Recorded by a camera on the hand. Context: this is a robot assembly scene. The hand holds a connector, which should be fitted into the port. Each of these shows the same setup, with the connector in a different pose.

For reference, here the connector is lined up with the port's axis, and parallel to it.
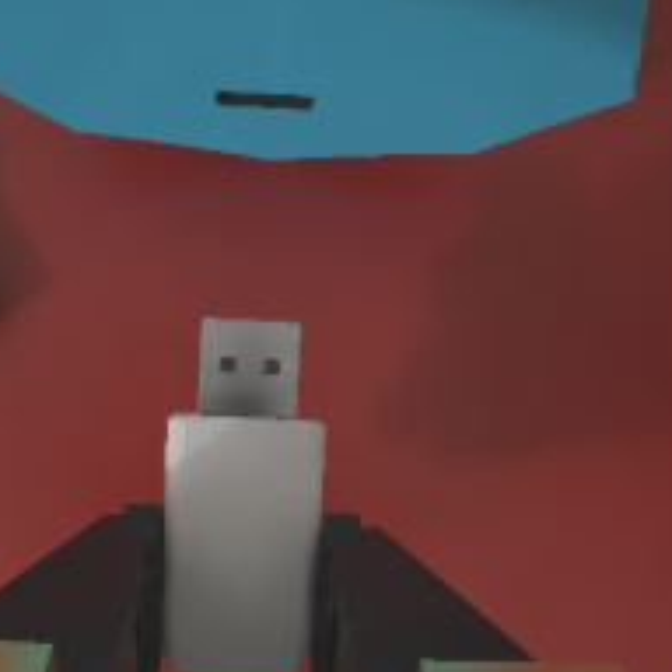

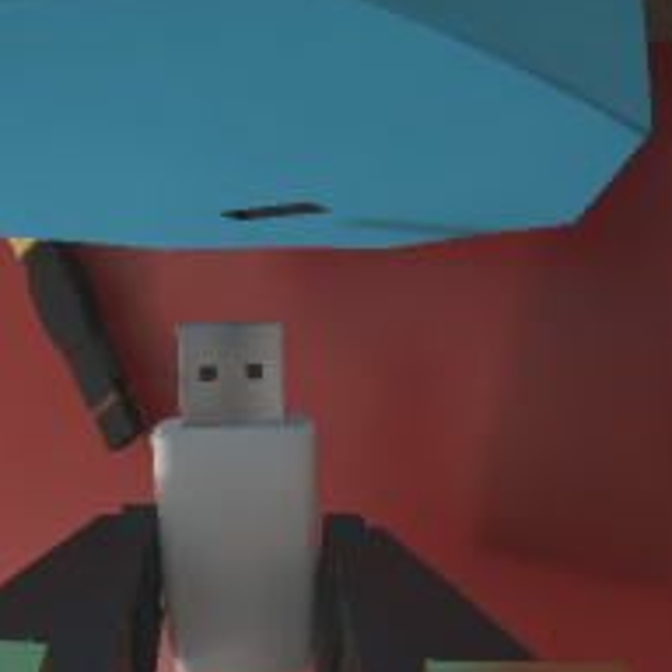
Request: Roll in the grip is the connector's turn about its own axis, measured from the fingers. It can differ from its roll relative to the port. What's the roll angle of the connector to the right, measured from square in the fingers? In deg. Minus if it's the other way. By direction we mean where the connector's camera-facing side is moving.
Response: 1
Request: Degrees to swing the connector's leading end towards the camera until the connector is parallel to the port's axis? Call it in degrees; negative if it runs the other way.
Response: -8
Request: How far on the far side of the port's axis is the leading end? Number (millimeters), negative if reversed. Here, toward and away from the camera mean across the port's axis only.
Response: 4.7
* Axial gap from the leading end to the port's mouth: 12.3 mm

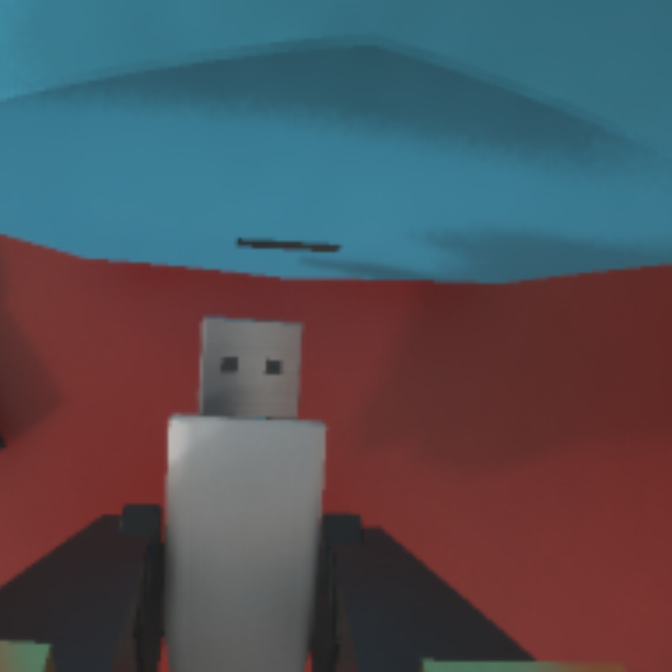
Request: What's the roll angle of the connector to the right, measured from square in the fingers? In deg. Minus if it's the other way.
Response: 6
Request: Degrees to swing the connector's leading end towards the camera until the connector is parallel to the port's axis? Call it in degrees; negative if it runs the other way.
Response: 0
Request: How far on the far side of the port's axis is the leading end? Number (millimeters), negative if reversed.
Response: 2.3
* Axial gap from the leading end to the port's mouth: 9.2 mm

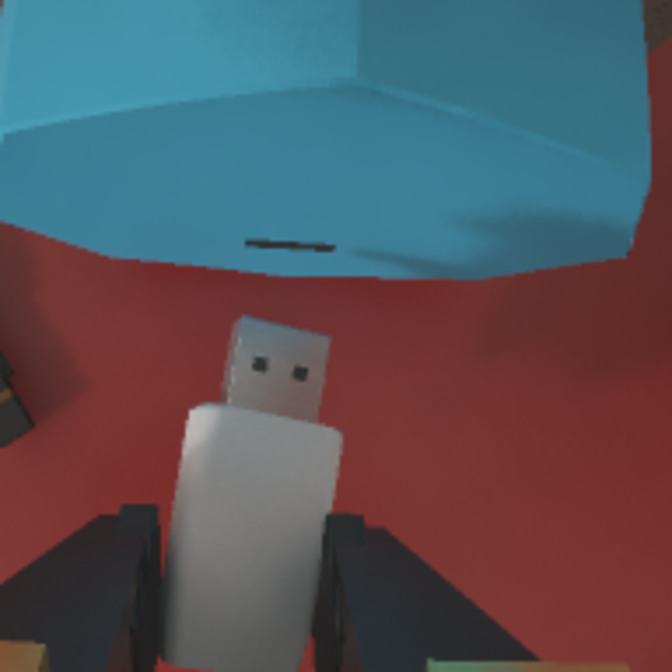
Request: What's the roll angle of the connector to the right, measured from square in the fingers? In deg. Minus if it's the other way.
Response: 15
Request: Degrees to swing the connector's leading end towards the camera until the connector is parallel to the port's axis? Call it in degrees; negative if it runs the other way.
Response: 8
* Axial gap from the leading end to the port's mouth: 12.7 mm

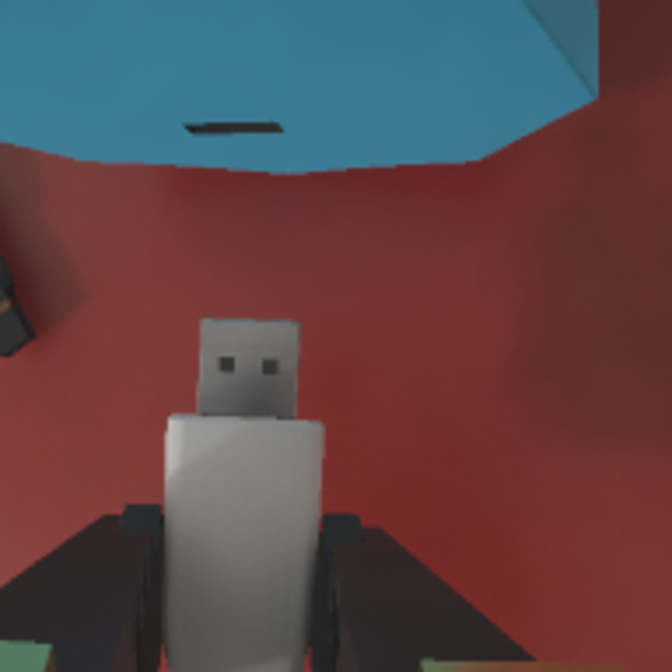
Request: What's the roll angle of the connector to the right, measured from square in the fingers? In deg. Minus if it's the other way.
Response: -3
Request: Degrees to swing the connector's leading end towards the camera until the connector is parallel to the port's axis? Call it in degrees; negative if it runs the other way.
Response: 4
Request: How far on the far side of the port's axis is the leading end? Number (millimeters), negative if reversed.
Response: -2.0
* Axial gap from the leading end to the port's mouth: 25.3 mm

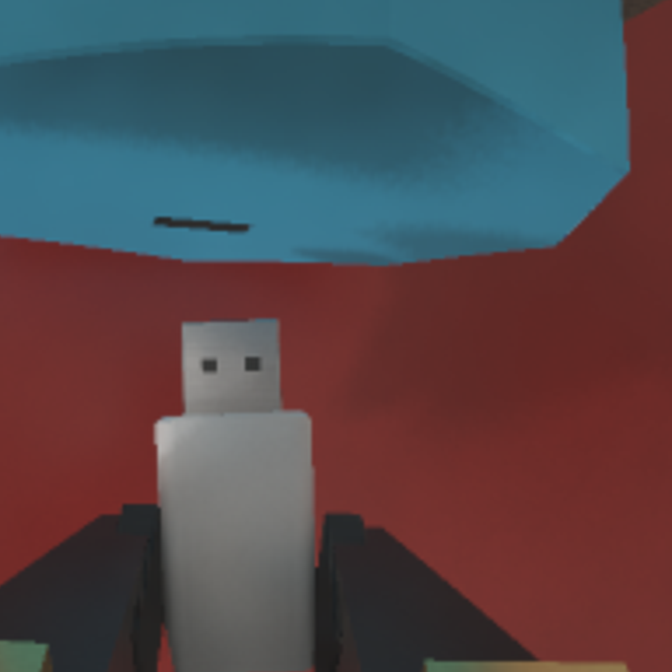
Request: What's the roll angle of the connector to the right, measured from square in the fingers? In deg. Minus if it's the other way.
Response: 0
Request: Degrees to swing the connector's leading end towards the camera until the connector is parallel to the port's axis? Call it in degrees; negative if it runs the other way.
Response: 5
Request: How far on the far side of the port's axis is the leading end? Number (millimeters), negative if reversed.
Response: -0.9
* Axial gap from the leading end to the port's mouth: 12.9 mm

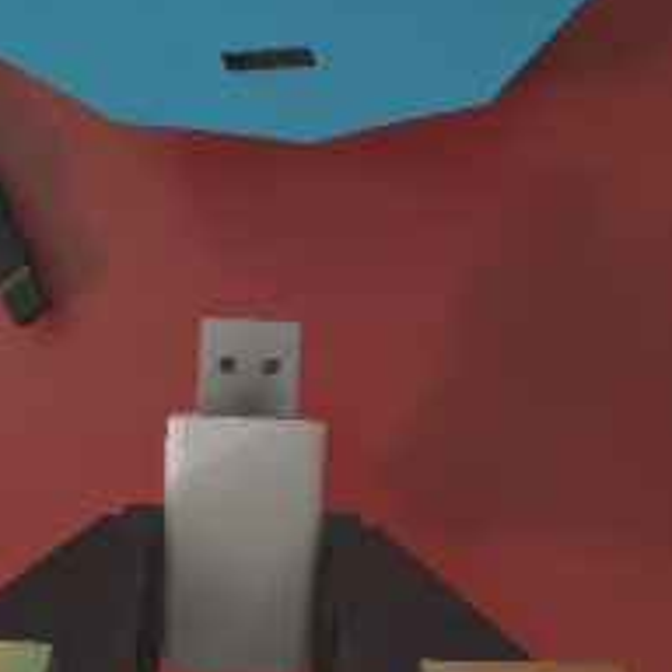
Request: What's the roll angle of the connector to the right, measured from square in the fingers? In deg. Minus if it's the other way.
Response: -1
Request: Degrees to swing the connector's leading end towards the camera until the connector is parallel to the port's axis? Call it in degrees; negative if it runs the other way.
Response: -10
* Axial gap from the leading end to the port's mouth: 39.3 mm

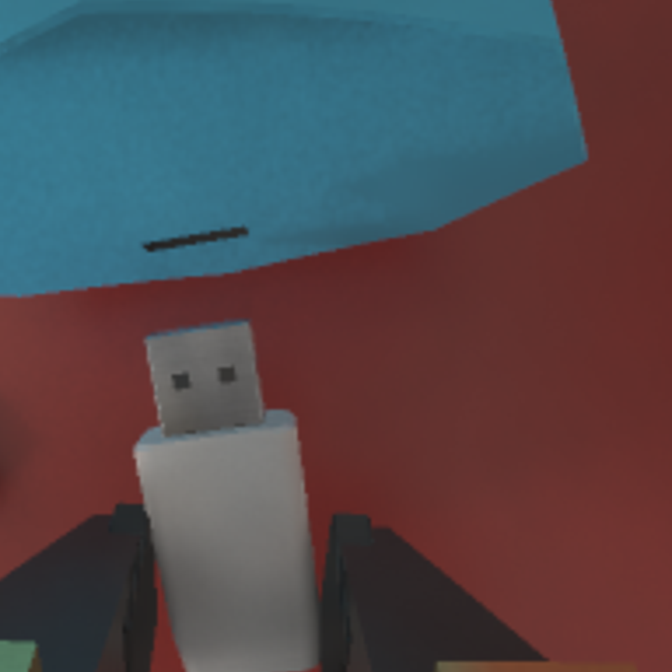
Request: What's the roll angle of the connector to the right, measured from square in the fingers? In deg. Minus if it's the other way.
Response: -2
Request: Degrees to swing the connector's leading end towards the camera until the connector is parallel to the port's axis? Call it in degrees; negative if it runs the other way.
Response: -14
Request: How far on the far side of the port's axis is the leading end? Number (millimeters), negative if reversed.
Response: -2.8
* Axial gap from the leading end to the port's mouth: 11.0 mm
